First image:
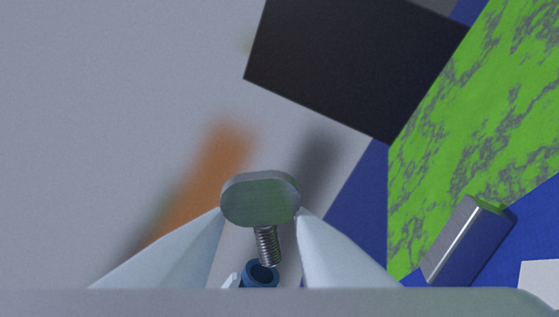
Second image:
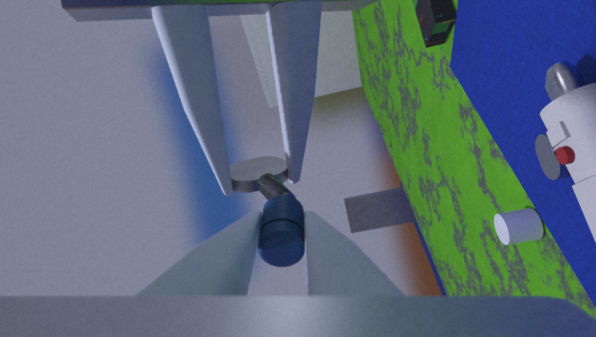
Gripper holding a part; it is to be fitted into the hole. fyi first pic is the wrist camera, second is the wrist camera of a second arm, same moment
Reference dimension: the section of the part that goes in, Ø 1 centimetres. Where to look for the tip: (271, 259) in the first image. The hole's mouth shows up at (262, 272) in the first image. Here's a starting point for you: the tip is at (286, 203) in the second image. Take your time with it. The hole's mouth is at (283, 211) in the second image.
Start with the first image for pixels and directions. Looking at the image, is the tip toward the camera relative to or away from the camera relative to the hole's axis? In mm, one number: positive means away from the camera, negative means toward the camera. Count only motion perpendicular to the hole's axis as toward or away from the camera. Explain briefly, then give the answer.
The first image: tip at (271, 259), hole at (262, 272)
The second image: tip at (286, 203), hole at (283, 211)
Let g be the gap along the axis, d the offset away from the first image's camera, and s the offset to the right in the first image
s ≈ 0.8 mm
In the first image it looks 6.1 mm out along the axis: 0.73 g + 0.68 d = 6.1
In the second image it looks 3.5 mm out along the axis: 0.58 g - 0.76 d + 0.31 s = 3.5
Solving: g = 7.2 mm, d = 1.2 mm
So: 1.2
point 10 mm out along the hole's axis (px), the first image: (270, 256)
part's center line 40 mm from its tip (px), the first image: (257, 180)
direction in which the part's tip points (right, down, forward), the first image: [0.12, 0.89, 0.44]
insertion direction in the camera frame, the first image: [-0.37, 0.83, 0.43]
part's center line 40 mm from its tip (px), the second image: (250, 166)
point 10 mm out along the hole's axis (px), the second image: (284, 198)
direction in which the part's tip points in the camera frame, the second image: [0.48, 0.39, -0.79]
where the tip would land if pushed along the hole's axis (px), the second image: (286, 213)
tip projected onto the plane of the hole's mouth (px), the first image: (265, 271)

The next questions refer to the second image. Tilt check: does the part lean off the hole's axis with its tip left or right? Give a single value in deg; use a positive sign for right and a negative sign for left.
28

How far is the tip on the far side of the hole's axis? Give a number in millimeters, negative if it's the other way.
0.8

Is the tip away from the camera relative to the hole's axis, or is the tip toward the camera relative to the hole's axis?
away
